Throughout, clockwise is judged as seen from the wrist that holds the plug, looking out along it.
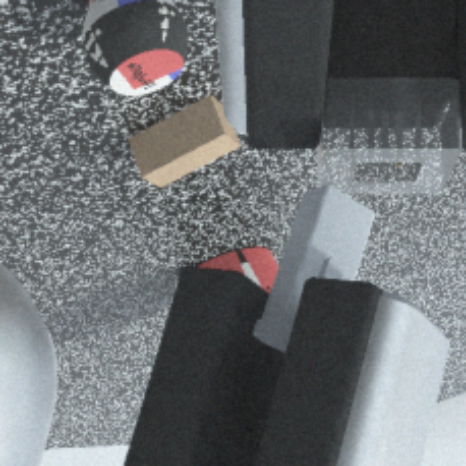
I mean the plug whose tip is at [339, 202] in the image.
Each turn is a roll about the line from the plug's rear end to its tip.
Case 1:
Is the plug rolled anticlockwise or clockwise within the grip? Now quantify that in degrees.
Anticlockwise, 29.3°
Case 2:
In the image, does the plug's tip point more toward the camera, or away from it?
Away
